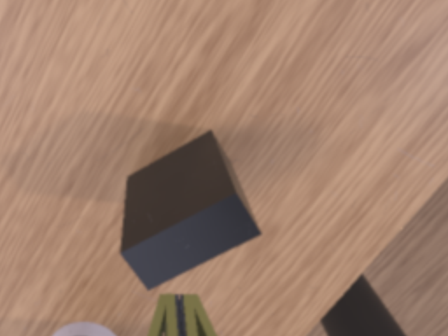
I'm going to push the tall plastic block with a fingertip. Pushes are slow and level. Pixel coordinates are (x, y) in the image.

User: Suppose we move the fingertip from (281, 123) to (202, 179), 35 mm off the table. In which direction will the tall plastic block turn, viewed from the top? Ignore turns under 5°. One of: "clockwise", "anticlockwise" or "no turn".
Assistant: no turn
